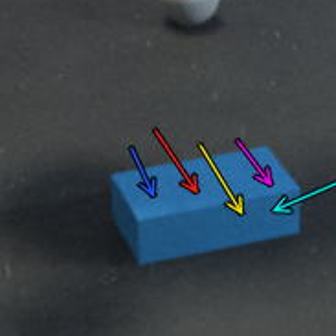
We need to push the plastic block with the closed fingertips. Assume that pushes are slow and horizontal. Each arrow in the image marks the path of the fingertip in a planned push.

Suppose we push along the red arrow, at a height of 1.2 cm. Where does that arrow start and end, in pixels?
From (155, 130) to (196, 191)

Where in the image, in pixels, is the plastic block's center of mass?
(205, 203)

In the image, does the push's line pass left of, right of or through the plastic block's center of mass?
Through it

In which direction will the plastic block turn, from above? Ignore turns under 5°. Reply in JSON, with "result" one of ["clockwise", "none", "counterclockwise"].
{"result": "none"}
